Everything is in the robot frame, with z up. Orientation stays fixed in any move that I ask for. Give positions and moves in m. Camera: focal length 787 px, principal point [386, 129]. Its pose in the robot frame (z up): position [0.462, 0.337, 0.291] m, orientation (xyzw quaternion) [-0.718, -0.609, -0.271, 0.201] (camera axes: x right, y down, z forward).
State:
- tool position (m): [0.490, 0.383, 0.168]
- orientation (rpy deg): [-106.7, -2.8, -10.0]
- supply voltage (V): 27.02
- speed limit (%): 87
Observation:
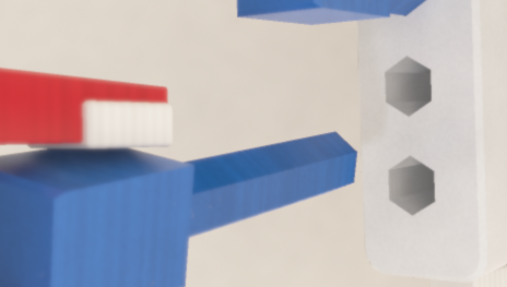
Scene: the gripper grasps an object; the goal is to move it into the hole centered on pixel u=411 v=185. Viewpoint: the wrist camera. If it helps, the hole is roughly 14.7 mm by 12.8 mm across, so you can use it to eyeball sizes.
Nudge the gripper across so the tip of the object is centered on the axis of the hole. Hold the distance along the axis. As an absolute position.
[0.497, 0.386, 0.178]
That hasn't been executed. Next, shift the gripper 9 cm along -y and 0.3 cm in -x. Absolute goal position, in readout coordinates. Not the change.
[0.487, 0.293, 0.168]
